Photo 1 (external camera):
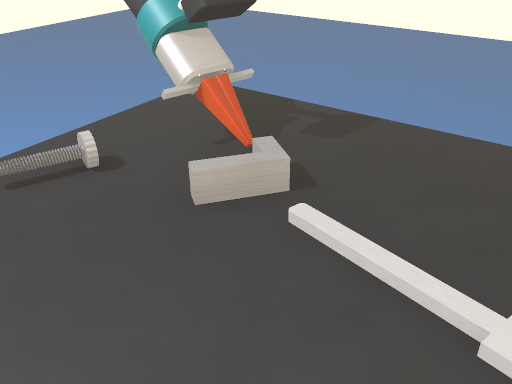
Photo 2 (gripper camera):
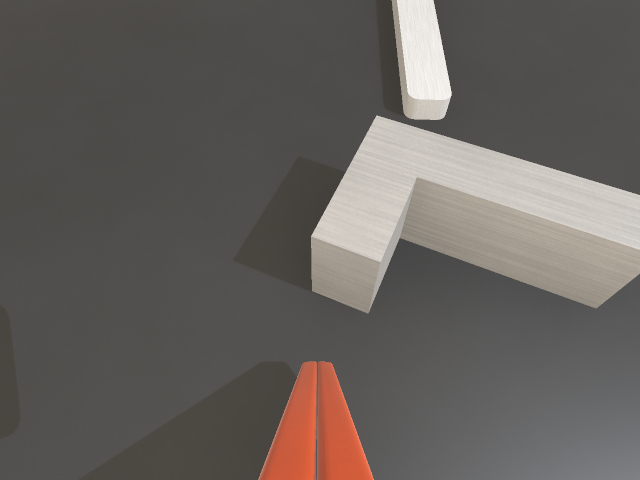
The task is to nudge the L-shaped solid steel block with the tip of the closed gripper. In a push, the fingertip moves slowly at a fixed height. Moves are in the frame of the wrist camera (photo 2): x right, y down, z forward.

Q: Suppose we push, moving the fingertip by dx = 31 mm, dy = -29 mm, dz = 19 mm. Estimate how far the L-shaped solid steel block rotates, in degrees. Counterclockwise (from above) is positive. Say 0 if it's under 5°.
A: 0
